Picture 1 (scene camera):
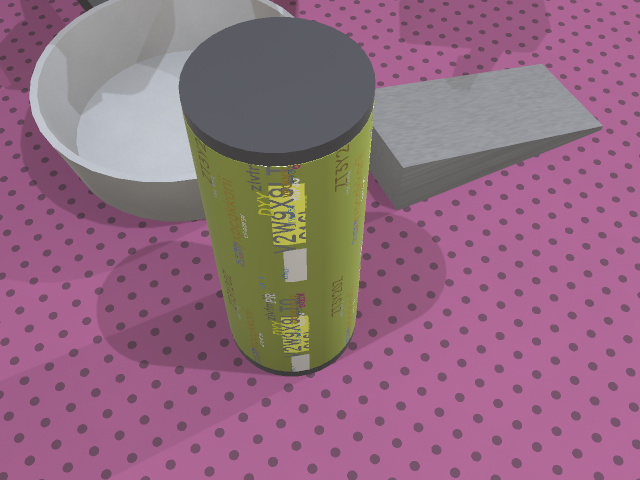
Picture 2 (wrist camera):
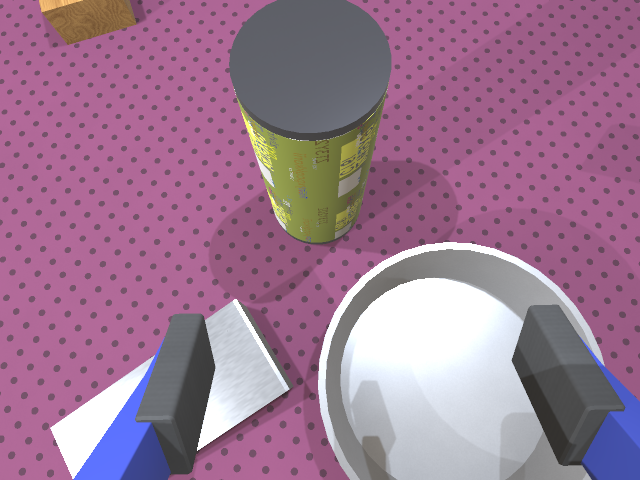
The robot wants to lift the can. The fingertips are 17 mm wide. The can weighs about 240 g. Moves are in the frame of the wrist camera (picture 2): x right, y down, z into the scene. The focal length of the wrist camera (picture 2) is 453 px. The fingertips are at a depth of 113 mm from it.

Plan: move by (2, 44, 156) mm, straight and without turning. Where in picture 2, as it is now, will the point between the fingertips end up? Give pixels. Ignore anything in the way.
(341, 354)

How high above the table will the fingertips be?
-17 mm

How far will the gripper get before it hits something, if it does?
About 109 mm

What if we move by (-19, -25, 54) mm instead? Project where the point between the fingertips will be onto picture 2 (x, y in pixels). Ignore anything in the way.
(298, 239)

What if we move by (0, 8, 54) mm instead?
(350, 326)

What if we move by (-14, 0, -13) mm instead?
(308, 350)

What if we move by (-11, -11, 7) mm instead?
(320, 291)
